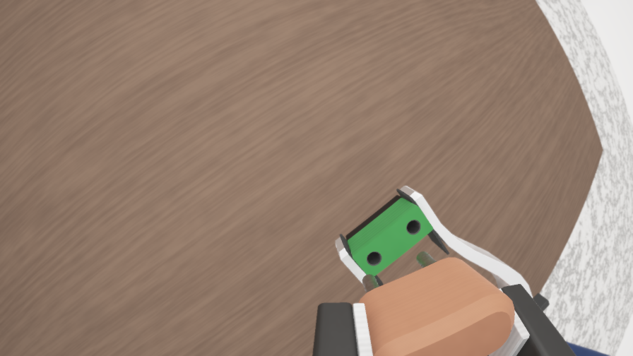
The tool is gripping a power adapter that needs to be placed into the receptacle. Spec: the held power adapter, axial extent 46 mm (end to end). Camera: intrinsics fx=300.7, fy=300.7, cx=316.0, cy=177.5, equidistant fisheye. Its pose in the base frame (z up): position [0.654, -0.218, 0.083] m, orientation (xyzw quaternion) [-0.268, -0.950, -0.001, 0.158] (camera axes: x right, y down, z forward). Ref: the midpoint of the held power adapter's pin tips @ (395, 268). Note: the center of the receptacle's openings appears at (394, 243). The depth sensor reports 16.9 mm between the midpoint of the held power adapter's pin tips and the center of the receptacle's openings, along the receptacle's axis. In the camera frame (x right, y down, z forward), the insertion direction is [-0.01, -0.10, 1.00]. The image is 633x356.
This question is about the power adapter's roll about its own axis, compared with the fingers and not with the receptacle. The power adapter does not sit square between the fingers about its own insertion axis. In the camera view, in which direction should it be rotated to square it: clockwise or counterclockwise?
Clockwise
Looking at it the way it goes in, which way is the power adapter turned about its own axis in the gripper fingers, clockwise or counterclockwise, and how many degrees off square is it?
21.6° counterclockwise
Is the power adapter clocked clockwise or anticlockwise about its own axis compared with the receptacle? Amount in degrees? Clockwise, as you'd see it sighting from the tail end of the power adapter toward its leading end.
clockwise, 17.2°
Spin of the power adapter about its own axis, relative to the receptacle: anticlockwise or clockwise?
clockwise
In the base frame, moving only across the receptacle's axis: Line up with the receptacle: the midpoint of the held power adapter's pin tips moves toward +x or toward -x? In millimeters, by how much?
-x, 4.5 mm
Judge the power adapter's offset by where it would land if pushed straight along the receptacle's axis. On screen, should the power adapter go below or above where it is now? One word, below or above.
above
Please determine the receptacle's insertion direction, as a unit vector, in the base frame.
[-0.34, 0.00, -0.94]
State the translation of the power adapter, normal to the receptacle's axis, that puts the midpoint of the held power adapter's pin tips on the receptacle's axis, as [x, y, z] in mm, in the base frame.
[-4.5, -0.9, 1.6]
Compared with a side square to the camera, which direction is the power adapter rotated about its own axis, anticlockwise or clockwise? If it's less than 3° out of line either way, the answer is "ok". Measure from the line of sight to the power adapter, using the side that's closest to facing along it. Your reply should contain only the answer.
clockwise
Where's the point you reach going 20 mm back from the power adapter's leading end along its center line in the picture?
(414, 296)
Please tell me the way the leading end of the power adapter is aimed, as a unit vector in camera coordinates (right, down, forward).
[-0.01, -0.10, 1.00]
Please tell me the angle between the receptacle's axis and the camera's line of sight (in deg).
23.5°
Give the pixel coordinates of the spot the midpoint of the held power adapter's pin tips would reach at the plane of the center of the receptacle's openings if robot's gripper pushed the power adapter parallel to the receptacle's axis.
(384, 251)
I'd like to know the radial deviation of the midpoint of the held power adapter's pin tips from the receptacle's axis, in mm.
4.8 mm
